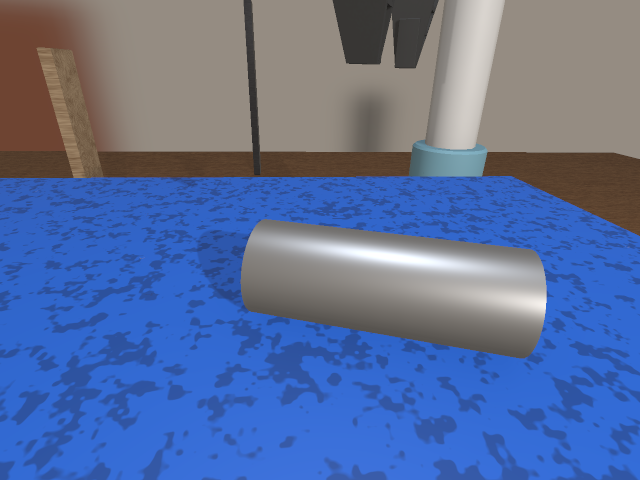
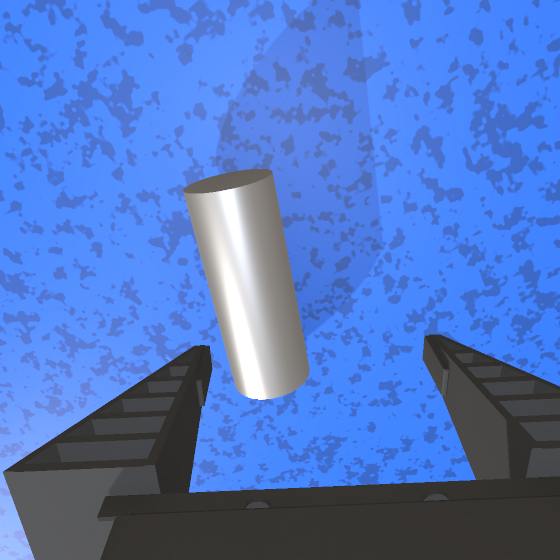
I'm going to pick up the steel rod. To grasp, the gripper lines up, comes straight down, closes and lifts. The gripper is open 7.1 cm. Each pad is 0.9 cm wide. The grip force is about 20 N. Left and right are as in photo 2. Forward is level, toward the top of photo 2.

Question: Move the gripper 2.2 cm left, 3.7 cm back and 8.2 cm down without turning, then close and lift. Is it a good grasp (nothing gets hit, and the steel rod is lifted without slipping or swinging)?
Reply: No.
